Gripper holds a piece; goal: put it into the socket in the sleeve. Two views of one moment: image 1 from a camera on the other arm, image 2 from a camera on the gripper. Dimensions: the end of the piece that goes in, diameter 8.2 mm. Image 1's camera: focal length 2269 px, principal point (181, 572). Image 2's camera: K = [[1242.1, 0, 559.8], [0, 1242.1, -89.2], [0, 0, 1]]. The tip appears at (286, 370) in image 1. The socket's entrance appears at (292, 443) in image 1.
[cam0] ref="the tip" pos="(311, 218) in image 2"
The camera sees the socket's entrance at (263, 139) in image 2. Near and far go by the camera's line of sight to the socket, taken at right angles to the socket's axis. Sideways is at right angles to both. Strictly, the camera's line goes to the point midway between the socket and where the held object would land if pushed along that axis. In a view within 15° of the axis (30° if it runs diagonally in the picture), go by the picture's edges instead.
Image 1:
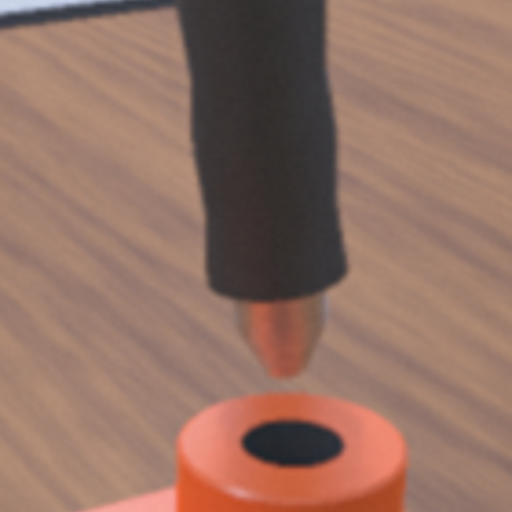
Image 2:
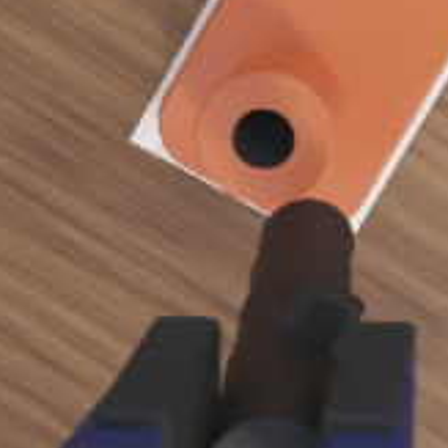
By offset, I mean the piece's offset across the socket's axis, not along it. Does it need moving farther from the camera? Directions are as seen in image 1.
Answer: No.
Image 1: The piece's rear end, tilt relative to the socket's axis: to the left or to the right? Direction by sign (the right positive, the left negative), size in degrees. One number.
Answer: -7
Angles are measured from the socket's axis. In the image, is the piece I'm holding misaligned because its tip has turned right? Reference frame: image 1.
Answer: Yes
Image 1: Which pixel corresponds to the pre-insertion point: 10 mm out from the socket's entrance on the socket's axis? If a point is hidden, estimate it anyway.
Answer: (297, 335)
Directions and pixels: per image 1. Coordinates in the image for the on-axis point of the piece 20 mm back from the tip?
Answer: (266, 155)
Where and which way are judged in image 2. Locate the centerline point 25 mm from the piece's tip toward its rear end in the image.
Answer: (298, 294)
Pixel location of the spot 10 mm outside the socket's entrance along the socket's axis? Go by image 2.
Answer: (246, 165)
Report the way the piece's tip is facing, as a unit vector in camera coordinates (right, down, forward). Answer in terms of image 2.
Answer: [-0.14, -0.12, 0.98]
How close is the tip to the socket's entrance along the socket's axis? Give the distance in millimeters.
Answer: 0 mm
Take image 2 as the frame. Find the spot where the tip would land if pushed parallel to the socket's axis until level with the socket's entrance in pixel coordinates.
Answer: (311, 216)
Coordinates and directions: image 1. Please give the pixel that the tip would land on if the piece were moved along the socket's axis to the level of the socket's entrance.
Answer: (286, 374)
